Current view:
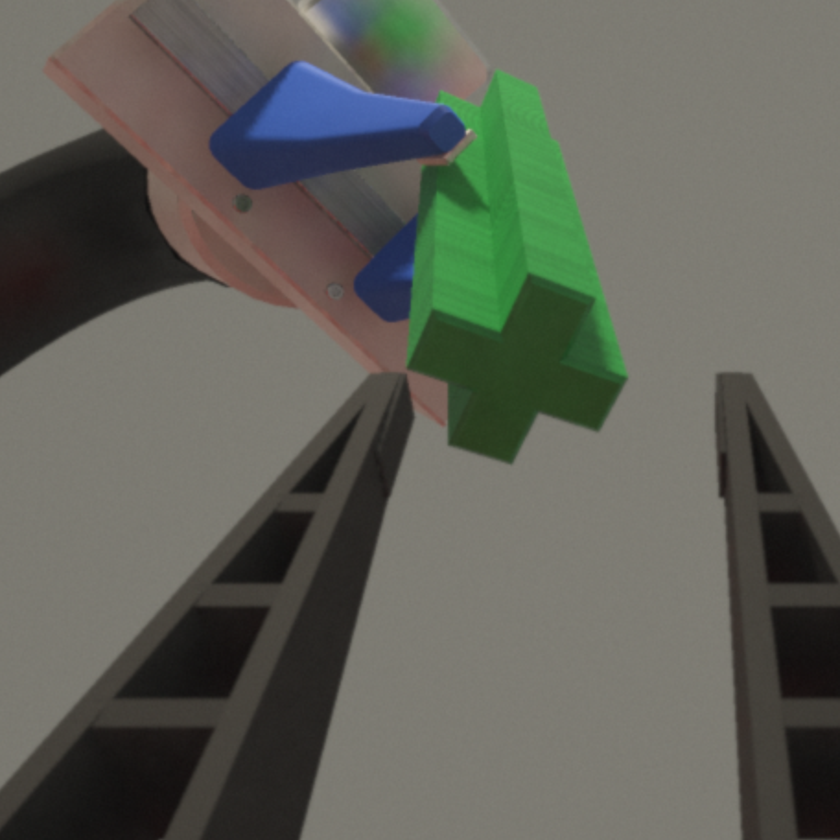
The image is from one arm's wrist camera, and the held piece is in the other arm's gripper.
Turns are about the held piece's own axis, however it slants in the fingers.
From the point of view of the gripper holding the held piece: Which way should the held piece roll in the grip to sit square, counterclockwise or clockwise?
counterclockwise
